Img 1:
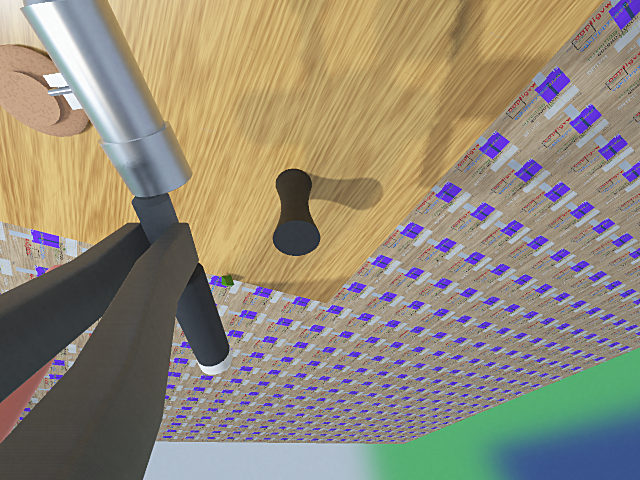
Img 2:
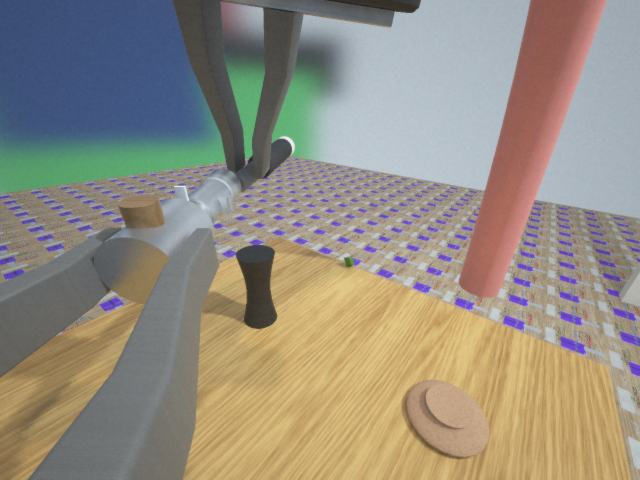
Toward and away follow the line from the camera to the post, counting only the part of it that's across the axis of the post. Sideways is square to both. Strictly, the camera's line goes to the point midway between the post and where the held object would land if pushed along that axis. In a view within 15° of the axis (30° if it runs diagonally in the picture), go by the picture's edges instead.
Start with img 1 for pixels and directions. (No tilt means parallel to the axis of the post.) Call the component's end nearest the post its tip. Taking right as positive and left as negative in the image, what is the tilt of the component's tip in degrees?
7.9°
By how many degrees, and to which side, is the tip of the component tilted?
7.9° to the right
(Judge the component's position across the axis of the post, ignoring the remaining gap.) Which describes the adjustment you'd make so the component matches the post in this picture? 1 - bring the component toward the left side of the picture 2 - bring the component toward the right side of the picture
1
